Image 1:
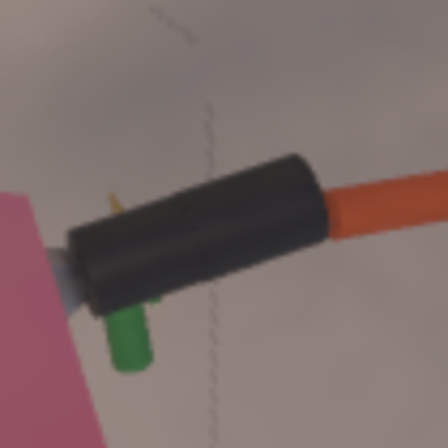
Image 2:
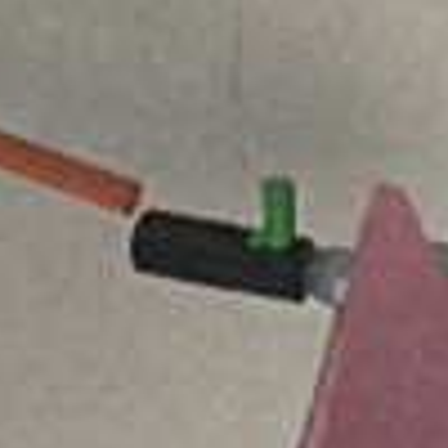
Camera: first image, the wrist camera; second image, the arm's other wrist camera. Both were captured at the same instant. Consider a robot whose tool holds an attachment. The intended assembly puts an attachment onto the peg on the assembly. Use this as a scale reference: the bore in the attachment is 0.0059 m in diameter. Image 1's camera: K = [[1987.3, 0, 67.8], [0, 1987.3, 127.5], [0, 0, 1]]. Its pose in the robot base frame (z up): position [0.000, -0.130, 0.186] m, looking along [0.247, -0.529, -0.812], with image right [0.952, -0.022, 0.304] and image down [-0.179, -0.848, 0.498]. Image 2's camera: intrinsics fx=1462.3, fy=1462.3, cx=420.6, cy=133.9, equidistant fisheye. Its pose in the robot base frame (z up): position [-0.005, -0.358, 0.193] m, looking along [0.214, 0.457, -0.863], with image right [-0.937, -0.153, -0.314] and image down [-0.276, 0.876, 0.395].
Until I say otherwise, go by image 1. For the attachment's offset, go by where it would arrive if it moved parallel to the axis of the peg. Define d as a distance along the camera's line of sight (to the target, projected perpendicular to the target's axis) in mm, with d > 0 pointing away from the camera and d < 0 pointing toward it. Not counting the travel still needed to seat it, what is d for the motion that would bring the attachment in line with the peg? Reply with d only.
4.6
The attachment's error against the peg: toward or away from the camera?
Toward
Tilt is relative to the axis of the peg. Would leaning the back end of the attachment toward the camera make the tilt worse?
No
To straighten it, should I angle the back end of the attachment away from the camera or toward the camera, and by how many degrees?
Toward the camera, 6 degrees
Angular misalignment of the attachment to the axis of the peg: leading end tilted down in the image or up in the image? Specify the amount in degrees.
Up, 9°
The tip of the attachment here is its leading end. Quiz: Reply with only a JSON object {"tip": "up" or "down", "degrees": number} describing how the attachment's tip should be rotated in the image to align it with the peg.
{"tip": "down", "degrees": 9}
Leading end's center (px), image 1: (311, 196)
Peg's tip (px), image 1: (329, 215)
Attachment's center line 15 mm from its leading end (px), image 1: (174, 243)
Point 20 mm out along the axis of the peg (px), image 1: (149, 246)
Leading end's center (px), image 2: (144, 240)
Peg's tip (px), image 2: (134, 199)
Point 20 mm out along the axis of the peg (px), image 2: (258, 245)
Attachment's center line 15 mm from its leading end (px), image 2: (238, 258)
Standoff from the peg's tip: 3.5 mm
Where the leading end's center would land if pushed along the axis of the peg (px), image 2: (123, 232)
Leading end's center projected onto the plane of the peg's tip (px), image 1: (343, 191)
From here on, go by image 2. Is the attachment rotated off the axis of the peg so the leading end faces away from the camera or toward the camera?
Away
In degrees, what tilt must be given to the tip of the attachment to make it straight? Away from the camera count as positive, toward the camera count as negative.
-6°
